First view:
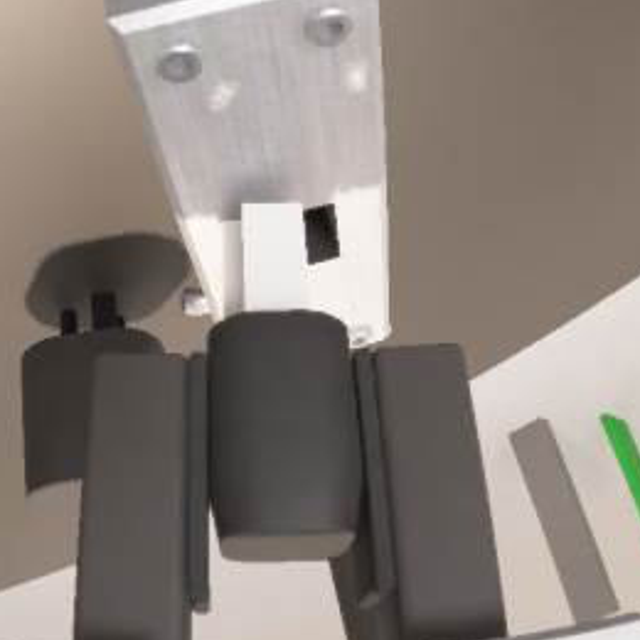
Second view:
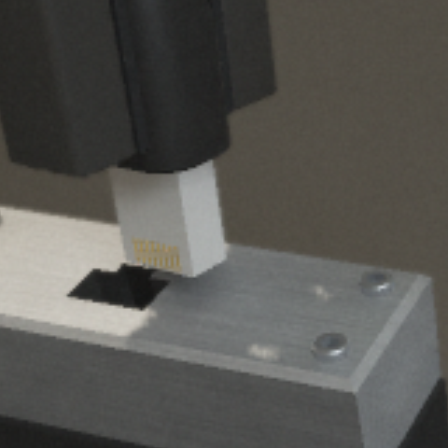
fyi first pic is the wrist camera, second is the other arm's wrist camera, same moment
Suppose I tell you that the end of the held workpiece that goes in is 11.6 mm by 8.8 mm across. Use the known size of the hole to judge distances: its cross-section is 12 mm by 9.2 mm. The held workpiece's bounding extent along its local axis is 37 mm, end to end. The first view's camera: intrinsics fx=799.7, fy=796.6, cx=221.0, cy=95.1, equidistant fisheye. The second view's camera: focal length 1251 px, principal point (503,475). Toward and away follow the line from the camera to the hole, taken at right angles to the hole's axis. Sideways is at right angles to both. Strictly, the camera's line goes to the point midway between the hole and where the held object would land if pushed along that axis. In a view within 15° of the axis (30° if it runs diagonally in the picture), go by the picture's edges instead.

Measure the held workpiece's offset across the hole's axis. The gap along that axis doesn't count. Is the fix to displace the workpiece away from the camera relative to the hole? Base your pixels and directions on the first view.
Yes

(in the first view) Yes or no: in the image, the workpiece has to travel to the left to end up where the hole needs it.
No

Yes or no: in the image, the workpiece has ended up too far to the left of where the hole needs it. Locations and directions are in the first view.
Yes

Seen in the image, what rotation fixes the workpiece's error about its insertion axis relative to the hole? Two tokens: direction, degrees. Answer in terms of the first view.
anticlockwise 9

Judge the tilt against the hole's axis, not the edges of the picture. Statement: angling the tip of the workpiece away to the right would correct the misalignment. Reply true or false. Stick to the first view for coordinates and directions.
false
